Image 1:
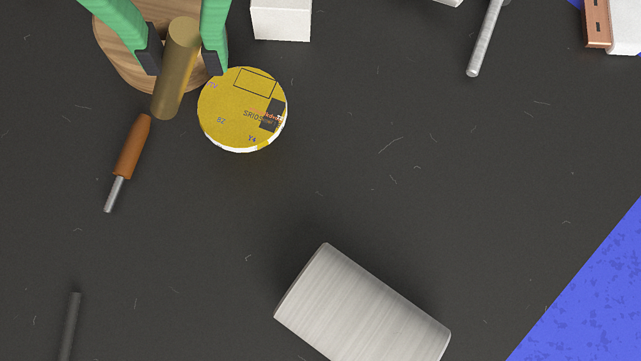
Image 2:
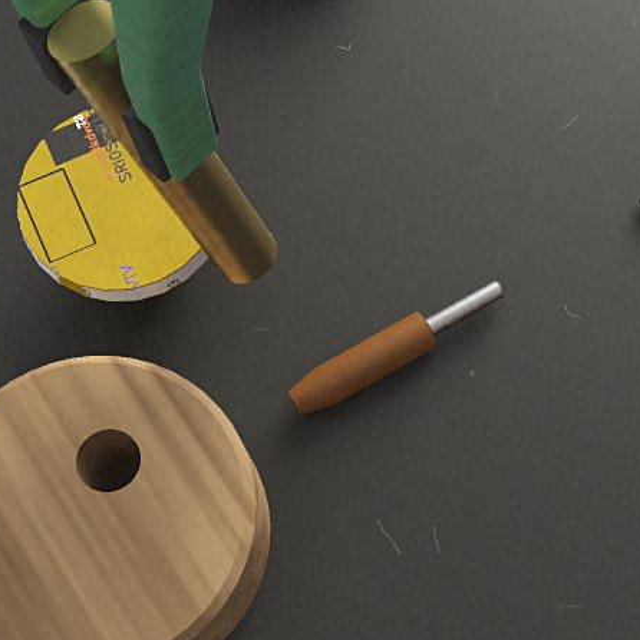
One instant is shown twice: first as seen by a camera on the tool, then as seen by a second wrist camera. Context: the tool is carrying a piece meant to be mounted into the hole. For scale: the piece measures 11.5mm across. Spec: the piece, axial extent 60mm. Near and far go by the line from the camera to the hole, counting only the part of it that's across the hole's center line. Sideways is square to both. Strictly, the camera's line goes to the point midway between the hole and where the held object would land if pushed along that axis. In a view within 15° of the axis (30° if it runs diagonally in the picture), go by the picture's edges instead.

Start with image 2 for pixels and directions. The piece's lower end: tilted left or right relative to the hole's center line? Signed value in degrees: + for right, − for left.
8
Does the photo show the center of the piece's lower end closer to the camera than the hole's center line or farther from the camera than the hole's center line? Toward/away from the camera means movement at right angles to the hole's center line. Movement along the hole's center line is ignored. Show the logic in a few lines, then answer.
Image 2: lower end at (247,256), hole at (108,460)
Image 1: lower end at (163,107), hole at (163,29)
Let g be the gap along the axis, d the offset away from image 2's camera, and s the offset to the right in image 2
s ≈ 40.1 mm
In image 2 it looks 8.8 mm out along the axis: 0.31 g + 0.92 d - 0.25 s = 8.8
In image 1 it looks -28.8 mm out along the axis: 0.56 g - 0.55 d - 0.63 s = -28.8
Solving: g = 10.4 mm, d = 17.0 mm
Answer: Farther
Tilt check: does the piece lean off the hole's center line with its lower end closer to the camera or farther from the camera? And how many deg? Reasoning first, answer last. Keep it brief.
Lower end at (247,256)
50 mm back along its center line: (116,75)
If it were straight, that would be at (206,129)
The difference has a component of 100.6 px farther from the camera
At about 6.17 px/mm, that's 100.6 / 6.17 = 16.3 mm
Its rear end leans asin(16.3 / 50) = 19° that way, so its lower end points closer to the camera
Answer: Closer, 19 deg
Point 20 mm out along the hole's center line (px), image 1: (151,3)
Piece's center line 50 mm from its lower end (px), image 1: (182,46)
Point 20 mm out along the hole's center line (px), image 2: (81,434)
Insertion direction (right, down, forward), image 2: [-0.02, 0.28, 0.96]
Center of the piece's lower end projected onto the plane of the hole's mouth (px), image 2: (254,276)
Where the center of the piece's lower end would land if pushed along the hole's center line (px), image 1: (169,116)
